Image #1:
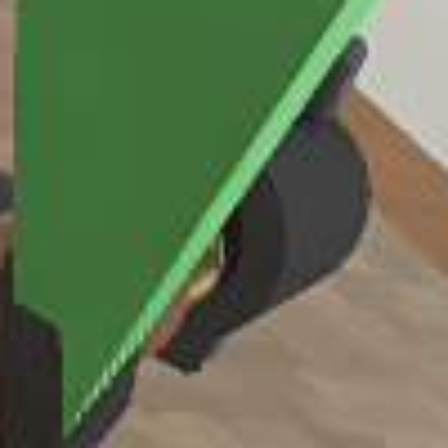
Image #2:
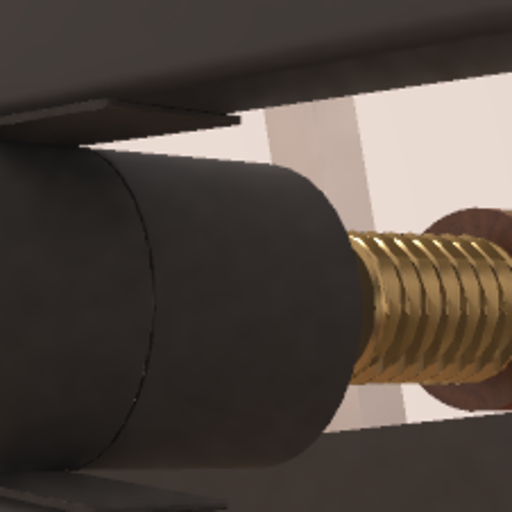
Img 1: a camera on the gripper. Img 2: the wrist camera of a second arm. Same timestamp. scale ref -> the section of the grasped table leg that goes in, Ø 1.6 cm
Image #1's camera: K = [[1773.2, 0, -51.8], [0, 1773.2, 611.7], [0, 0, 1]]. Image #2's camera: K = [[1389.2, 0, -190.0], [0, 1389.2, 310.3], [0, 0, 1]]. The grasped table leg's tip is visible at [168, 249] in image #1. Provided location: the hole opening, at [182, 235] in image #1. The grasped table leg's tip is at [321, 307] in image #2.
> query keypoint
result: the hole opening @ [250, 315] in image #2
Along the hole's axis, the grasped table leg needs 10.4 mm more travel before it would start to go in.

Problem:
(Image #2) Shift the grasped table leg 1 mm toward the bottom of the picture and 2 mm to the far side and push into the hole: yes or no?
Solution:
No. That move goes the wrong way. Move the grasped table leg 1 mm toward the bottom of the picture and 2 mm to the near side. Then push it straight in.
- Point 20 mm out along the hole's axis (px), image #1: [120, 262]
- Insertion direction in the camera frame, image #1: [0.49, -0.34, 0.80]
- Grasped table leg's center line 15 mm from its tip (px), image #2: [433, 309]
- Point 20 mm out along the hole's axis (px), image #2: [410, 322]
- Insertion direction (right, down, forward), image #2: [-0.93, -0.03, -0.37]
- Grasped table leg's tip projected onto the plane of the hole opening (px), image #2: [236, 304]
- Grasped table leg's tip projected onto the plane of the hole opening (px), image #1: [198, 236]
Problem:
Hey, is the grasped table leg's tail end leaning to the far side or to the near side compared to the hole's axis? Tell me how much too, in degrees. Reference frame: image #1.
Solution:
1.5 deg to the near side
